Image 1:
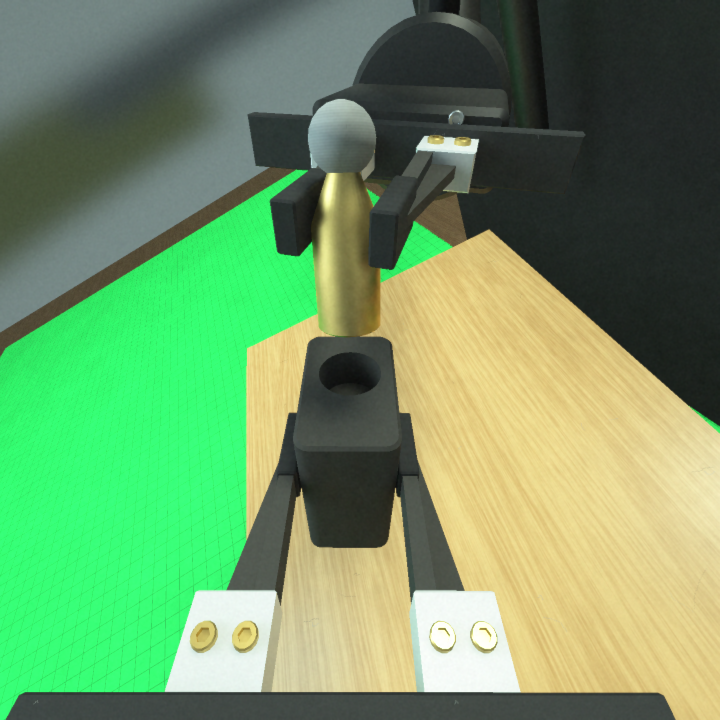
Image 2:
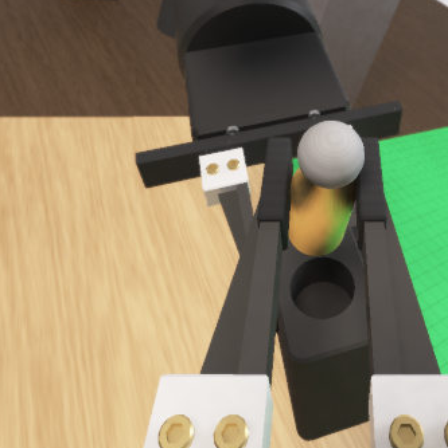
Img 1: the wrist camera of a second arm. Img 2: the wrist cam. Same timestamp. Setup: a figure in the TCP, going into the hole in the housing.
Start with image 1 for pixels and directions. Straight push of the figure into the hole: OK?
Not yet. Swing the figure's tail end 15° toward the viewer, pivoting on its leading end. Move the figure 5.1 mm away from the viewer. Then push it straight in.
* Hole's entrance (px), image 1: [350, 372]
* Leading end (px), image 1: [349, 325]
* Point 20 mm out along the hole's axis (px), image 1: [349, 318]
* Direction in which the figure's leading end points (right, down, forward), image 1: [0.03, 0.90, 0.44]
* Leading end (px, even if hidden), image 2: [315, 227]
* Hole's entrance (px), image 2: [322, 286]
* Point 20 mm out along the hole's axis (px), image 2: [321, 246]
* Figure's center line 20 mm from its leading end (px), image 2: [322, 196]
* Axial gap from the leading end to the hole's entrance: 21.4 mm
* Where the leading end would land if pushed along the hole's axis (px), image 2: [317, 270]
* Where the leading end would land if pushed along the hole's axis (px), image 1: [350, 384]
